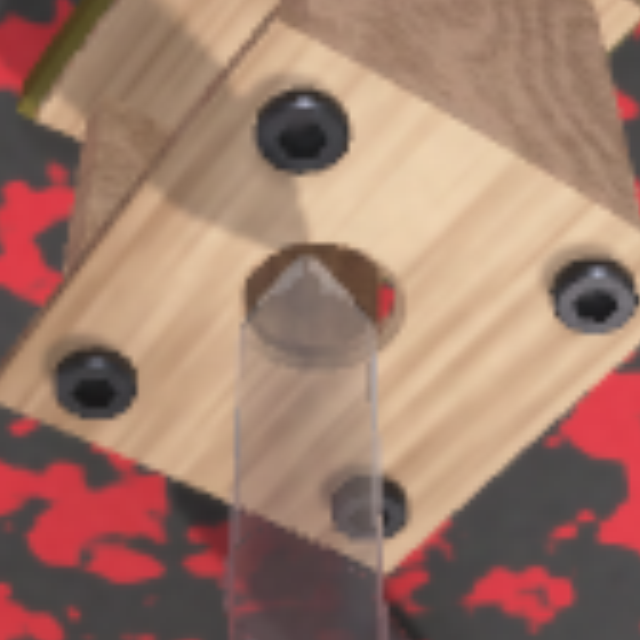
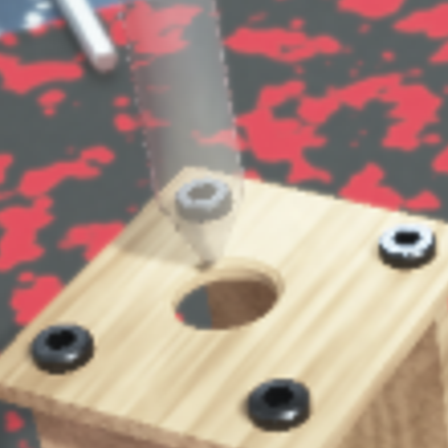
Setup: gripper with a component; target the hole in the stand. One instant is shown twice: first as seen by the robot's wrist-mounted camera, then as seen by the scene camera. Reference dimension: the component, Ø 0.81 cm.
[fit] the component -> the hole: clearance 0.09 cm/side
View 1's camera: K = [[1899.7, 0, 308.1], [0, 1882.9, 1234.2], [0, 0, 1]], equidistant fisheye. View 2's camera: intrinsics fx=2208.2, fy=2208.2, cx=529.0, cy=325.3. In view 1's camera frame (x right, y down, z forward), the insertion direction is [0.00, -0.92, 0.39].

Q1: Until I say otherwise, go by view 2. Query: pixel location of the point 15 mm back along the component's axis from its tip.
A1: (187,122)

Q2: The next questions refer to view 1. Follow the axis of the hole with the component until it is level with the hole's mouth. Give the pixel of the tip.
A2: (306,258)

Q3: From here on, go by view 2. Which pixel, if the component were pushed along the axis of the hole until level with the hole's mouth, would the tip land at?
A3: (213,268)

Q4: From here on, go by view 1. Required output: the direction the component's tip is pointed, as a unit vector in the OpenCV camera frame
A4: [0.00, -0.92, 0.39]

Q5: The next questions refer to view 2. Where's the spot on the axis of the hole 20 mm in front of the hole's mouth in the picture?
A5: (192,108)

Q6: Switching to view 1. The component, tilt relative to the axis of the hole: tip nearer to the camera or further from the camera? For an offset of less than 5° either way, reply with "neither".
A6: neither

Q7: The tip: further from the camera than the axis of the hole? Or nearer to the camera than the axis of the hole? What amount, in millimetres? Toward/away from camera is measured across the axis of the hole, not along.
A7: Nearer, 4.1 mm

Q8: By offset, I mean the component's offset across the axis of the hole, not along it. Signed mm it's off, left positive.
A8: 0.7 mm

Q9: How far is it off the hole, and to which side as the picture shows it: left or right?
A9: 0.7 mm to the left

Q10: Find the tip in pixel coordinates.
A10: (306,269)

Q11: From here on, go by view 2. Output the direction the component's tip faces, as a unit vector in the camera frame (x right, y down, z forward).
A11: [0.05, 0.79, 0.61]

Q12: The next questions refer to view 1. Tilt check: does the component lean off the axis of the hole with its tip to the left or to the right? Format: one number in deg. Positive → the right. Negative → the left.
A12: 0.0

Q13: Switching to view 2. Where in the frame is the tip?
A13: (211,258)

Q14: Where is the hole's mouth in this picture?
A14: (224,292)

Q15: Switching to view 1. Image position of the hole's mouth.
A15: (318,308)
